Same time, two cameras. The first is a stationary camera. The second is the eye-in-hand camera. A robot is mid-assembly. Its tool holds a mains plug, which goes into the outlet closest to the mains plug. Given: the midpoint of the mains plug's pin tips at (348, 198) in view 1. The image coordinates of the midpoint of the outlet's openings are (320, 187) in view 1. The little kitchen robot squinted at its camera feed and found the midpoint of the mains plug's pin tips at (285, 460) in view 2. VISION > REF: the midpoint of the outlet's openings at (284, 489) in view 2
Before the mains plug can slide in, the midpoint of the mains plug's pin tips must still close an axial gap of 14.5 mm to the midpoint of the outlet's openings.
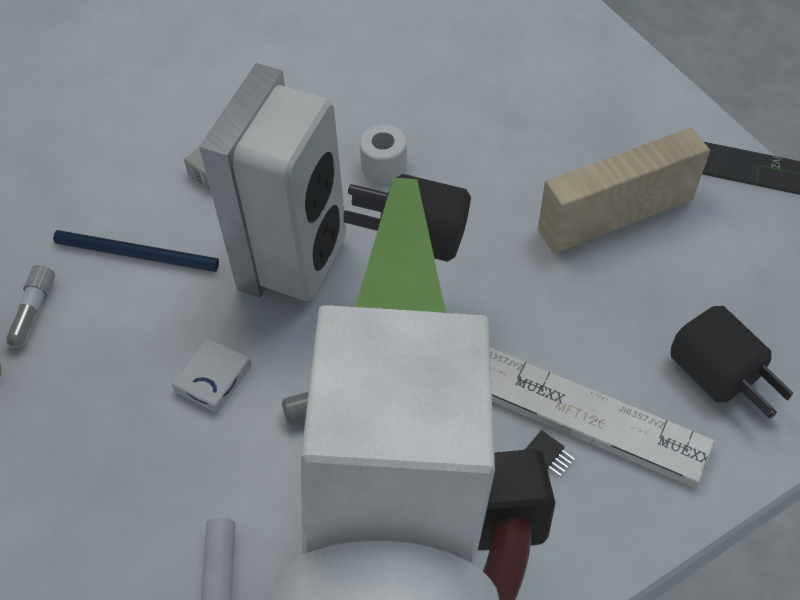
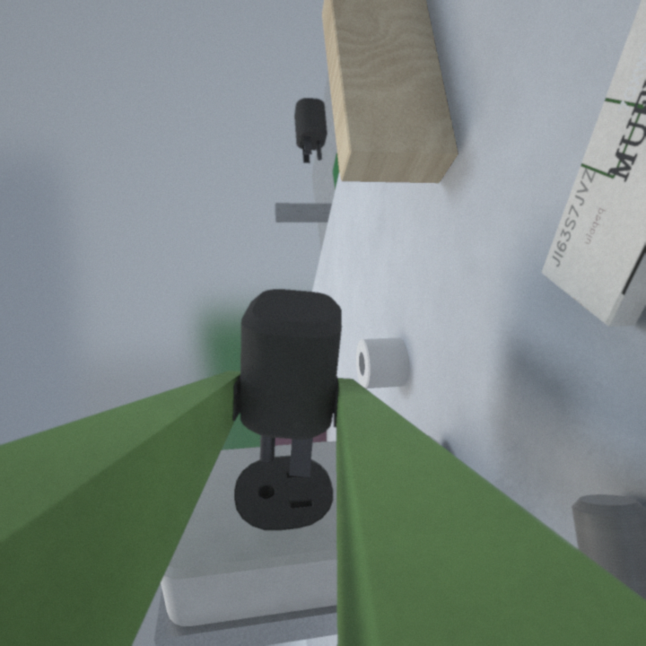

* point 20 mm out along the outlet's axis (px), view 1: (360, 200)
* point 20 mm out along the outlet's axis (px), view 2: (284, 445)
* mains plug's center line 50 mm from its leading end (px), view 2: (294, 315)
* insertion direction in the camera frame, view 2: [-0.05, 0.88, 0.48]
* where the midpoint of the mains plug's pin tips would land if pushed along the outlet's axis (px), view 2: (284, 492)
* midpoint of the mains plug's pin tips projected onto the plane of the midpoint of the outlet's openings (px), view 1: (319, 189)

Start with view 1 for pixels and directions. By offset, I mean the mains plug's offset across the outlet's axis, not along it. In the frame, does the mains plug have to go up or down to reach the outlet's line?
It has to go up in the frame.

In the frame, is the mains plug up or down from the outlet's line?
It's down from the line in the frame.

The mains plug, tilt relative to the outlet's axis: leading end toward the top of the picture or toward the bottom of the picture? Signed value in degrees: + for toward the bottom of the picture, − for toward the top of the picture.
+3

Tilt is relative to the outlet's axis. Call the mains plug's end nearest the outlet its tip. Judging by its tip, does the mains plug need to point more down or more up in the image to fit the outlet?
up

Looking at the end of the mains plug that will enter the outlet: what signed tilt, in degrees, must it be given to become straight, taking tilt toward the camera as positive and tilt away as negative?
-6°

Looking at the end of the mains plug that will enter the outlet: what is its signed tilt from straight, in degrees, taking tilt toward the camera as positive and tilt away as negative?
6°

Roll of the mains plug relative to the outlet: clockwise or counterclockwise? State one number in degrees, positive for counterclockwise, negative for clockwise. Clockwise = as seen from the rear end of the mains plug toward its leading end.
-12

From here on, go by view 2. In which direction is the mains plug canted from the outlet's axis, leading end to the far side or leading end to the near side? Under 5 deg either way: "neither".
near side

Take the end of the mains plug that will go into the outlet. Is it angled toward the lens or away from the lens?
Toward the lens
